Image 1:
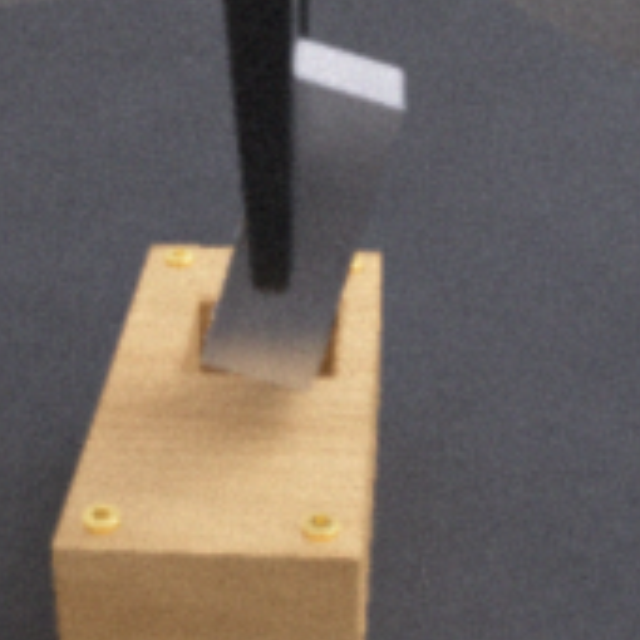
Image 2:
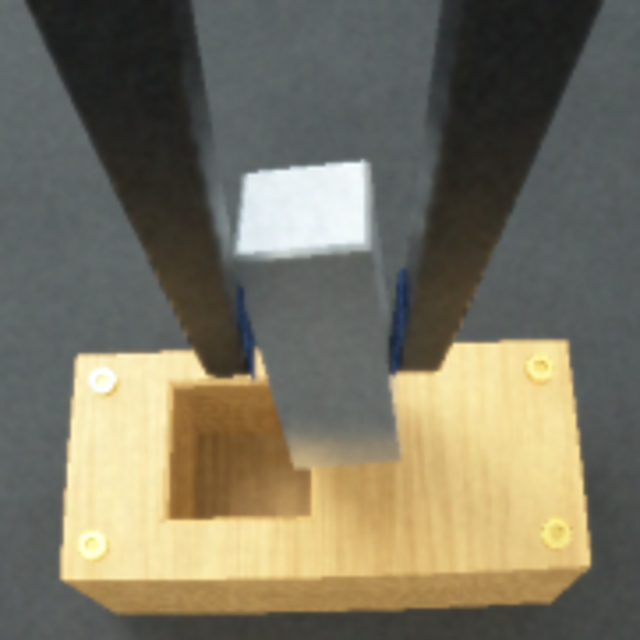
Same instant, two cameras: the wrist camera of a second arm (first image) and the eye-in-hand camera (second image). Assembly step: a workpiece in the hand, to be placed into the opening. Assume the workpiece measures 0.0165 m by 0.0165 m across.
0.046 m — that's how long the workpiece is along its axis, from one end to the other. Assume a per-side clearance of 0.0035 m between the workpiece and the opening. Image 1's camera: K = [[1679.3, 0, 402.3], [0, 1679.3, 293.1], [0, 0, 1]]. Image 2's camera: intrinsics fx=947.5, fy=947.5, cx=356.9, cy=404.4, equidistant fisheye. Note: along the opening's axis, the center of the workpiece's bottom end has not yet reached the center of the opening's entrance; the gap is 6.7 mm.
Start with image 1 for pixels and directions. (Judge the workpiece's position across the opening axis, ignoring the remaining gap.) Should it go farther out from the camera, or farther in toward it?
Farther out from the camera, 18.3 mm.
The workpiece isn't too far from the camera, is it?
No, it isn't.
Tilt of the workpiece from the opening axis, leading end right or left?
Left
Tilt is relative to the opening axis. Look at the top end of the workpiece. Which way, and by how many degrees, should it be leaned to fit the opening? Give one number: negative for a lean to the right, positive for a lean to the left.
+16°
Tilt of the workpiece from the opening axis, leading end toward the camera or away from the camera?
Toward
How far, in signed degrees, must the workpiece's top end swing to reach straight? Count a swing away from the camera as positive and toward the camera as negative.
-4°
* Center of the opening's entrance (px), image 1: (262,334)
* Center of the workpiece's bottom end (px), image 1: (258,357)
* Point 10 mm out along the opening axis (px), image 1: (261,279)
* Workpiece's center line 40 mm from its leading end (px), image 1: (336,109)
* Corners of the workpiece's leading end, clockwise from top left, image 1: (215,322), (310,349), (304,394), (203,365)
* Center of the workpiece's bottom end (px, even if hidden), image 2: (347,424)
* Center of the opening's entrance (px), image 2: (238,448)
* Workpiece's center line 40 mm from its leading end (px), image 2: (310,240)
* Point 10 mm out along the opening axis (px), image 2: (230,427)
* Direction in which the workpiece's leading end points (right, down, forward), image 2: [0.11, 0.60, 0.79]
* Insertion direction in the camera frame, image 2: [0.01, 0.36, 0.93]
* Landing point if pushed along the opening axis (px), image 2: (348,438)
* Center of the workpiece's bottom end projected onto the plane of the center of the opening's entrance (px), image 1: (259,395)
